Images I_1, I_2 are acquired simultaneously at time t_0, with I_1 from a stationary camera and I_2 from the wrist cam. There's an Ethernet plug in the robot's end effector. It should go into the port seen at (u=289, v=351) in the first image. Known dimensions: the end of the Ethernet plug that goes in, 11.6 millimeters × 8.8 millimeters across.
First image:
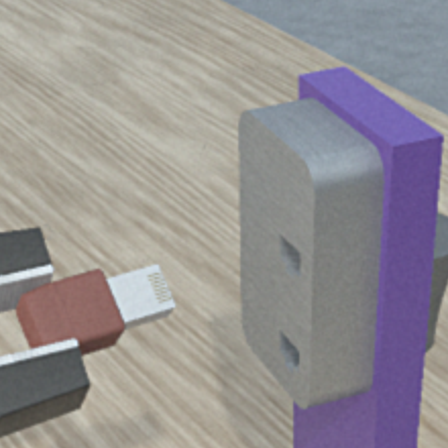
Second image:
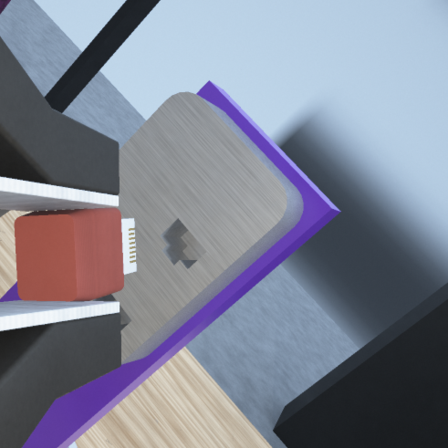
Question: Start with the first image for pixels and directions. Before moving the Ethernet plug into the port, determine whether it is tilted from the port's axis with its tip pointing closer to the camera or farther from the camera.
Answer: Farther
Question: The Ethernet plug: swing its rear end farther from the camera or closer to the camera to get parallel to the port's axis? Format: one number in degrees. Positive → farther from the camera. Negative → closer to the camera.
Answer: 5
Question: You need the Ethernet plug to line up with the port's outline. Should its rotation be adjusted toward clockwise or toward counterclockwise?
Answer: It should be adjusted toward counterclockwise.
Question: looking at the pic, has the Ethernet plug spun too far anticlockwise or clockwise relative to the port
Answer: clockwise
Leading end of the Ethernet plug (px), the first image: [163, 290]
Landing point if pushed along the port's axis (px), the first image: [290, 261]
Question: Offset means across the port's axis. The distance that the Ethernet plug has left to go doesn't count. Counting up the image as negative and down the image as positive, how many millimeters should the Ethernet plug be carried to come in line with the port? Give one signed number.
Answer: +23 mm
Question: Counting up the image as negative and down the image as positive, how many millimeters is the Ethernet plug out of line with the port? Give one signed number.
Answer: -23 mm
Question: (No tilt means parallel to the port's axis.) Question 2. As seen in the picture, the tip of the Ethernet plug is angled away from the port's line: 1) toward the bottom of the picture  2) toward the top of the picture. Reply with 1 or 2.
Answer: 2
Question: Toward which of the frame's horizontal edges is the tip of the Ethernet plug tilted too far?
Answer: Toward the top edge
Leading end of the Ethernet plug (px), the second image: [121, 245]
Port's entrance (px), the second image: [110, 311]
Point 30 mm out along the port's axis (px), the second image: [53, 319]
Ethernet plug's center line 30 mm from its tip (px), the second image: [59, 255]
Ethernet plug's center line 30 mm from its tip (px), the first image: [51, 324]
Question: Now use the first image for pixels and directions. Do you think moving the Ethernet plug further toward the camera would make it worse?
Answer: Yes
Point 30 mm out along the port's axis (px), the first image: [183, 377]
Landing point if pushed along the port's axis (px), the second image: [179, 247]
